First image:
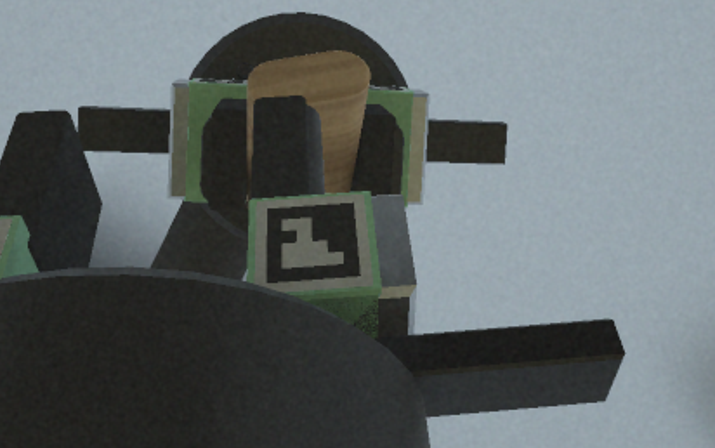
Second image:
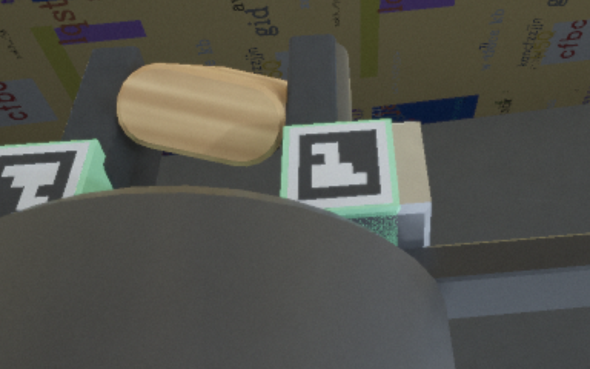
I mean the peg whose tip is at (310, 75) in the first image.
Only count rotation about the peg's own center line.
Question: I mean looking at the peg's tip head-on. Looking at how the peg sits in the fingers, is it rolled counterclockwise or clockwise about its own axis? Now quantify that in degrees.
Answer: 16° counterclockwise

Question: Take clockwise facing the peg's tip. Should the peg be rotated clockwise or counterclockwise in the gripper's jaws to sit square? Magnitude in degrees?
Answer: 16° clockwise

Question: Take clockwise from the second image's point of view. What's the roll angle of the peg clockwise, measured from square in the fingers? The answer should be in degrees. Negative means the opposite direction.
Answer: +16
